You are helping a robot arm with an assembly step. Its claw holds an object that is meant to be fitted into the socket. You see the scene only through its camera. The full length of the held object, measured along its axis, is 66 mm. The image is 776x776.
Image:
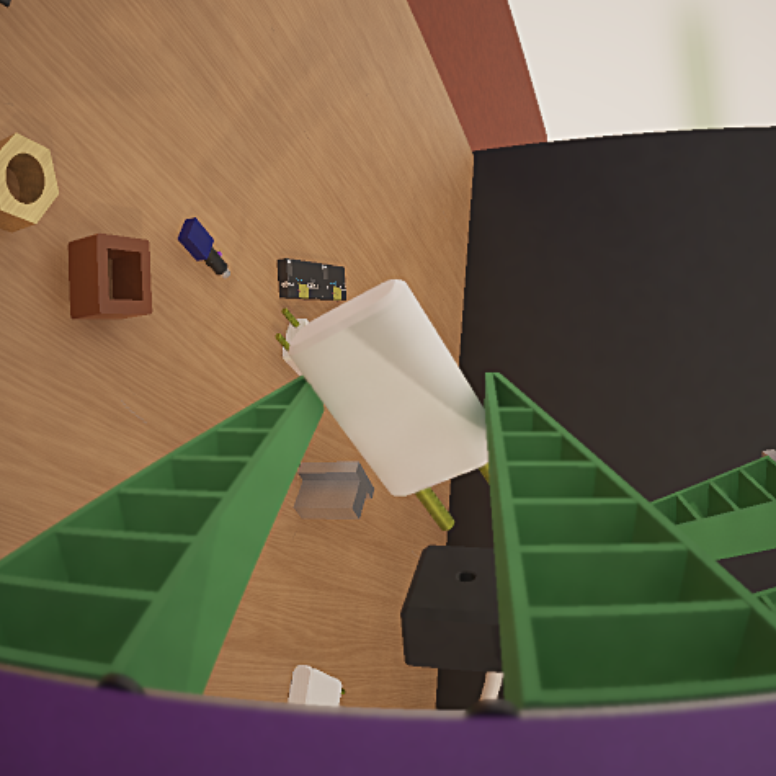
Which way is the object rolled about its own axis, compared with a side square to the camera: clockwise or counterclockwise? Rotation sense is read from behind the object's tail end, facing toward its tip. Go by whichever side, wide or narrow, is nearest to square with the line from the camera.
Clockwise
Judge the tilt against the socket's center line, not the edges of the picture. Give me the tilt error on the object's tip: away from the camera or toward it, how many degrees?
Away from the camera, 10°
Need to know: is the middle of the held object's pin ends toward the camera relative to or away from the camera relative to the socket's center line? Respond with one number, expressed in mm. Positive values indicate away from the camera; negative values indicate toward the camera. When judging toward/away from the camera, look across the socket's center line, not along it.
+0.8
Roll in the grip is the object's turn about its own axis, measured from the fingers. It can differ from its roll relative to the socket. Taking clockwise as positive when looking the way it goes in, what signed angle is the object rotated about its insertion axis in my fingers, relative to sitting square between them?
5°
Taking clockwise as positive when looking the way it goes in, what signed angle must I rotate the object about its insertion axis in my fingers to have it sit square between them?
-5°
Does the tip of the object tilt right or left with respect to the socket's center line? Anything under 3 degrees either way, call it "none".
Right
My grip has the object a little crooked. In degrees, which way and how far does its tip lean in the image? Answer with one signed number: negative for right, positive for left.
-28°
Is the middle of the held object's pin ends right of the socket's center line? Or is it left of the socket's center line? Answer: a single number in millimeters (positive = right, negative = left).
-5.6
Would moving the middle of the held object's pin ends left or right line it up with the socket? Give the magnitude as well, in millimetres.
Right, 5.6 mm
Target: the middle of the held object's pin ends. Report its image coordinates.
(479, 514)
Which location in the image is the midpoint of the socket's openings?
(500, 577)
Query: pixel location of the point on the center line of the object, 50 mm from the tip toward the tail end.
(378, 366)
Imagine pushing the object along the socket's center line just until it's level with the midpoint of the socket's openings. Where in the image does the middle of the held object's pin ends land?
(479, 576)
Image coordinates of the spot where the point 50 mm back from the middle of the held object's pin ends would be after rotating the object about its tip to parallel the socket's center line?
(477, 330)
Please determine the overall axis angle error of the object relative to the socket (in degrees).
29 degrees
